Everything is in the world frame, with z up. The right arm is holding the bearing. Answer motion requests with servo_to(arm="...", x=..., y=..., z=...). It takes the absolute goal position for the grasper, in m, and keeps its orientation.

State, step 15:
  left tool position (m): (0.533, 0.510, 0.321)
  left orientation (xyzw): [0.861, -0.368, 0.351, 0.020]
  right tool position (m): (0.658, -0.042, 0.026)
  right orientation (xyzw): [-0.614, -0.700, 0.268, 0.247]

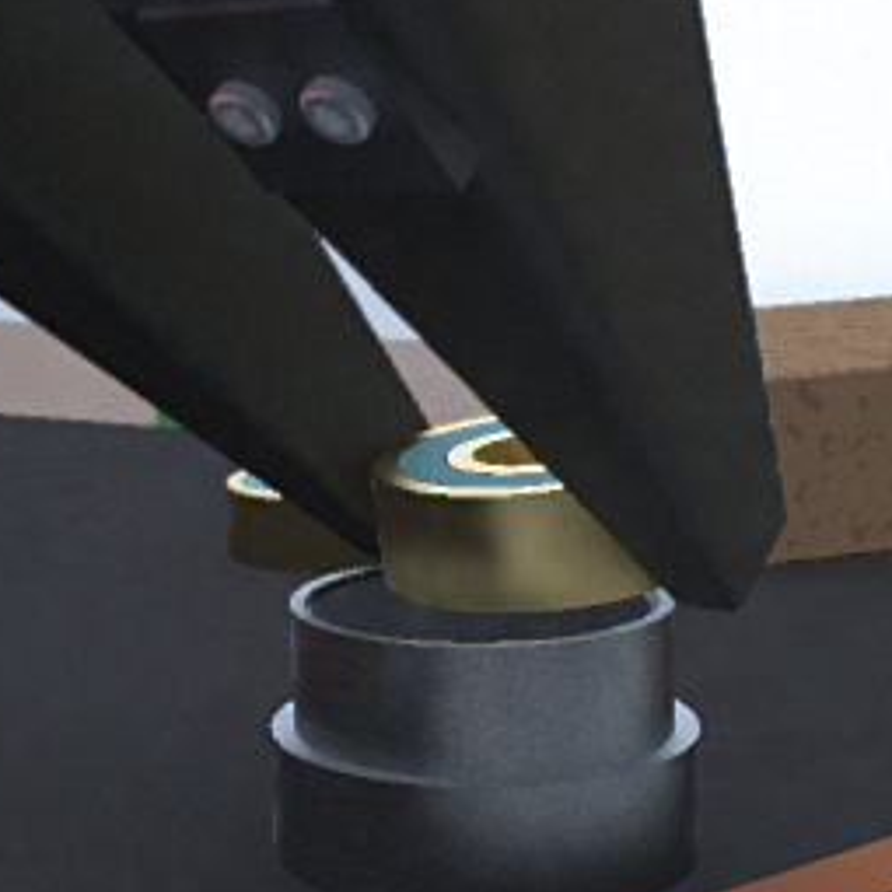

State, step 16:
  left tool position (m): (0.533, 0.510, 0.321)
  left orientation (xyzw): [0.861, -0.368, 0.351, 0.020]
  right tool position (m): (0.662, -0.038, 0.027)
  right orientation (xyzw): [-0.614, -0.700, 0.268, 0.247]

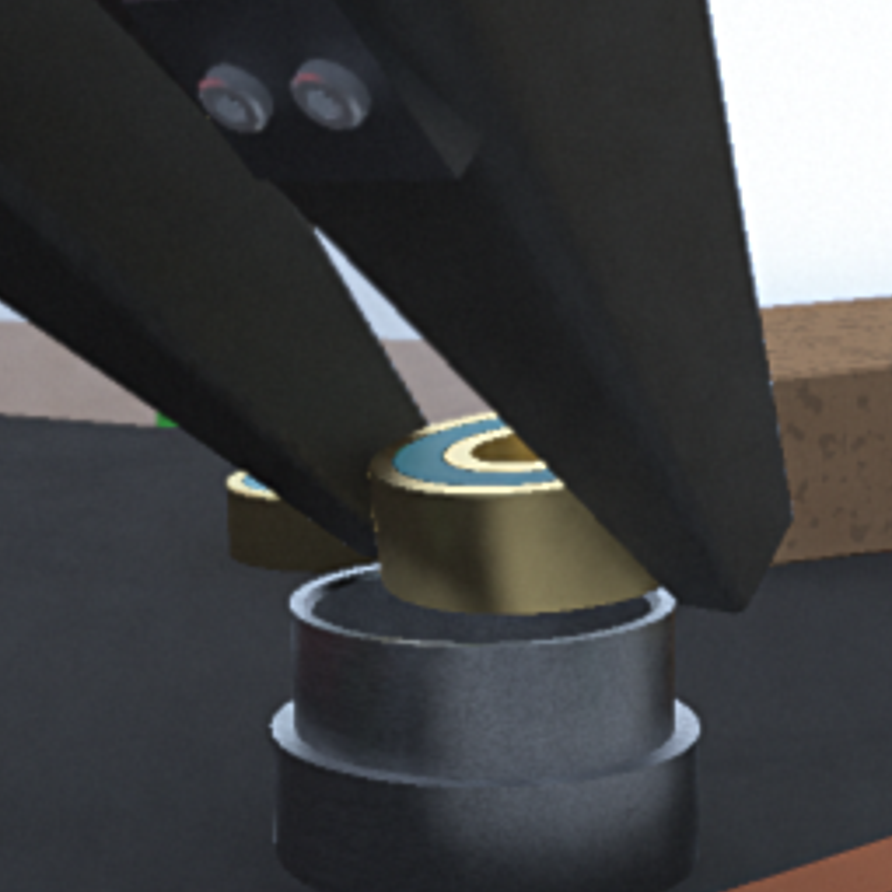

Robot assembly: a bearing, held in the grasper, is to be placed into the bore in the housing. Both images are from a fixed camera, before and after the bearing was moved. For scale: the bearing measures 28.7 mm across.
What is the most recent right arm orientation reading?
[-0.614, -0.700, 0.268, 0.247]
